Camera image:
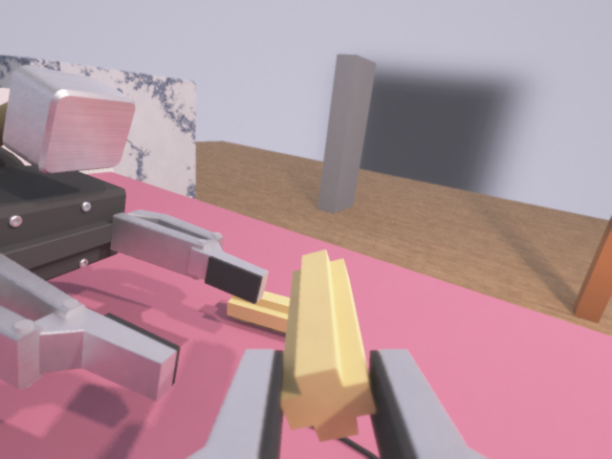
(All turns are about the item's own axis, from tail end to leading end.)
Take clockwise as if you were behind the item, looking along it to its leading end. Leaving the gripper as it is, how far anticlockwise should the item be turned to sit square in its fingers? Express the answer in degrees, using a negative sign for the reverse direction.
-16

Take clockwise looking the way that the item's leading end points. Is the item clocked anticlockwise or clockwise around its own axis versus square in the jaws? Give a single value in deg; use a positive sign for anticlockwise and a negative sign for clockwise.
16

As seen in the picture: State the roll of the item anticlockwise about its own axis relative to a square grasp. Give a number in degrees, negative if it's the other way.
16

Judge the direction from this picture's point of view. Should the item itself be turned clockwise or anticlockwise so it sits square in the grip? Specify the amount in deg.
clockwise, 16°

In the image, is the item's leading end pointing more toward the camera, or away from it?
away
